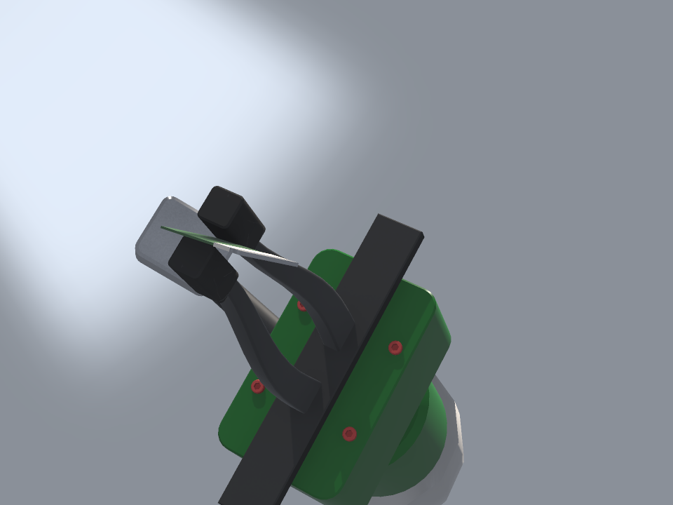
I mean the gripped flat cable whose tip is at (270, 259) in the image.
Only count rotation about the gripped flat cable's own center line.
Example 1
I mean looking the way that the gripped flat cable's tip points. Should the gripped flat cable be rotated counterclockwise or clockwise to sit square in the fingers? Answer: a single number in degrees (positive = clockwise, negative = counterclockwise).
-21
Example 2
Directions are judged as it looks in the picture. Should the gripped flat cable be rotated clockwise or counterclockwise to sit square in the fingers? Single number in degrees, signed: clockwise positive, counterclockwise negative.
21
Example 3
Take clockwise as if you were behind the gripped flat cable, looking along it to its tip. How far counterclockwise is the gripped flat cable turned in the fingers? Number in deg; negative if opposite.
-21
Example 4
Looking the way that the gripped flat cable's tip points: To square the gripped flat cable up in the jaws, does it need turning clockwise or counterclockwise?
Counterclockwise
